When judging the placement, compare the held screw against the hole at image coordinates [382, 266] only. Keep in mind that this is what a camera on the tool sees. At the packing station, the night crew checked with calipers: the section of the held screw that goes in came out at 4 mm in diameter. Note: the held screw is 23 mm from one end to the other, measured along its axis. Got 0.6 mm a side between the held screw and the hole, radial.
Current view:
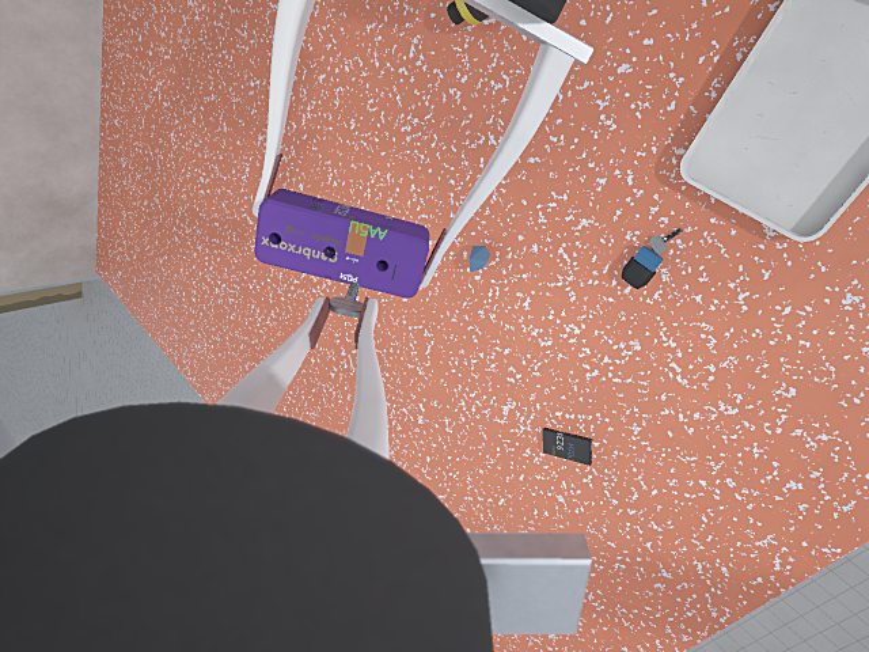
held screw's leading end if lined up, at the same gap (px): (376, 288)
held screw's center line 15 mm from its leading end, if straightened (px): (349, 302)
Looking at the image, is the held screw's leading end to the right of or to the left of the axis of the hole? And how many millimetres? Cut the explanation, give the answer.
8.1 mm left
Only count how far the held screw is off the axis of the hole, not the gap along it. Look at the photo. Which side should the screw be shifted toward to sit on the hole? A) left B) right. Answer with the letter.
B
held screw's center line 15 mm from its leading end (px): (349, 302)
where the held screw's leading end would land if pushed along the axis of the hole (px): (363, 263)
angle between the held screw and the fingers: 0°
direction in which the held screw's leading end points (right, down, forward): [0.00, -0.47, 0.88]
